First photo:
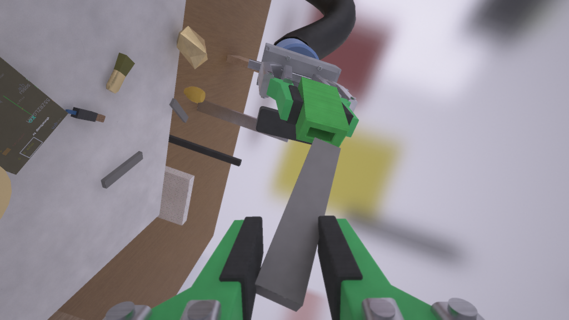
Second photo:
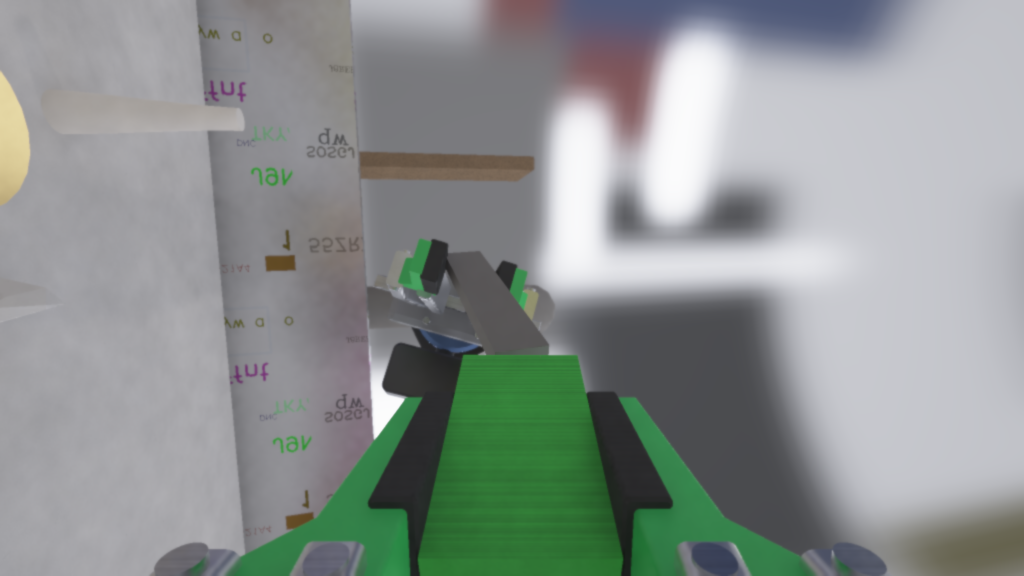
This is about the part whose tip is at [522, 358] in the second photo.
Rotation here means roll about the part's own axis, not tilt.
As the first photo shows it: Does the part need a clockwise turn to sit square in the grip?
No
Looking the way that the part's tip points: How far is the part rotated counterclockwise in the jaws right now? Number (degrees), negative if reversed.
-17
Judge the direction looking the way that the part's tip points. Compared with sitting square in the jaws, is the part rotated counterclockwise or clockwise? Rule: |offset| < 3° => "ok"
Clockwise
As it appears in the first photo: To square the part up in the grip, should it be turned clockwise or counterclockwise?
Counterclockwise
